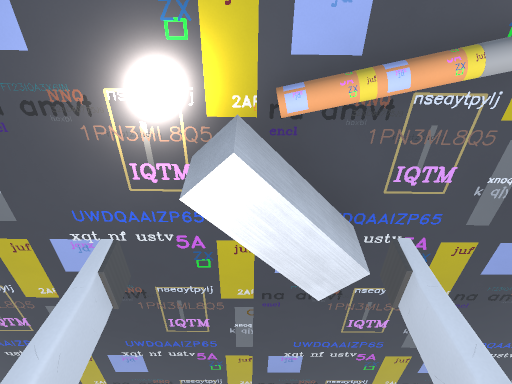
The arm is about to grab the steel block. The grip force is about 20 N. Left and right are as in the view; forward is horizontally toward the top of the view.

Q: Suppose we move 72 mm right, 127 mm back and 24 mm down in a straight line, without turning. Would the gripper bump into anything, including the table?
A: No
